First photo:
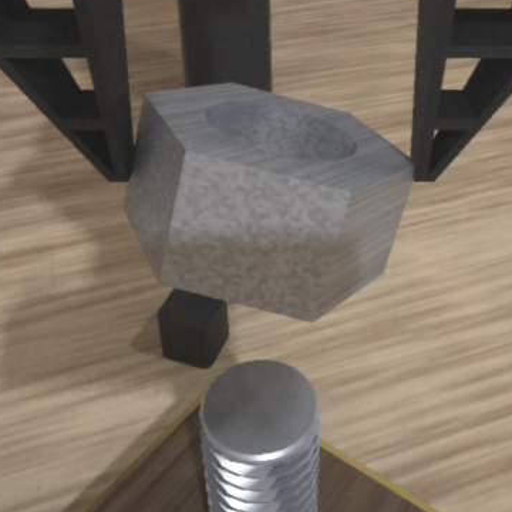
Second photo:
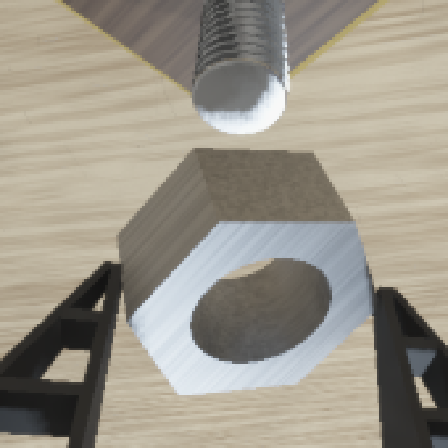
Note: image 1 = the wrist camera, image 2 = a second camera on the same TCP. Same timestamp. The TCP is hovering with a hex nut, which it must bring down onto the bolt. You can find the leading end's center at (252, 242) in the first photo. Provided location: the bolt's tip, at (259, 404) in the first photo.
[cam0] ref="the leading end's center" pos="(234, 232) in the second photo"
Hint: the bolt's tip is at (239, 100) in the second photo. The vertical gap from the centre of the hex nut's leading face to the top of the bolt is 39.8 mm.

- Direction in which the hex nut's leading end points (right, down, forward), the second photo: [-0.27, -0.52, 0.81]
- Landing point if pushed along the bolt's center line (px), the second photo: (240, 100)
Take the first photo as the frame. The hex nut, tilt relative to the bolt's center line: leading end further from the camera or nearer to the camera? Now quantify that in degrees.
11° nearer
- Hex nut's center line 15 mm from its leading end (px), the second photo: (254, 289)
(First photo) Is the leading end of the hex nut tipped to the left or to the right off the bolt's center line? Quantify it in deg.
15° left
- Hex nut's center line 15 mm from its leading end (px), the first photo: (273, 159)
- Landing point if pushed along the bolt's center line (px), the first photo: (260, 404)
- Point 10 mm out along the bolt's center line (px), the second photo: (238, 128)
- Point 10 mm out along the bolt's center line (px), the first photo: (258, 368)
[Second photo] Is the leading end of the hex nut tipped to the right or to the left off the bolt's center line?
Left
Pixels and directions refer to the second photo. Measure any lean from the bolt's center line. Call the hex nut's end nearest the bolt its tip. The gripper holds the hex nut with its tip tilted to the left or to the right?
The tip is tilted to the left.
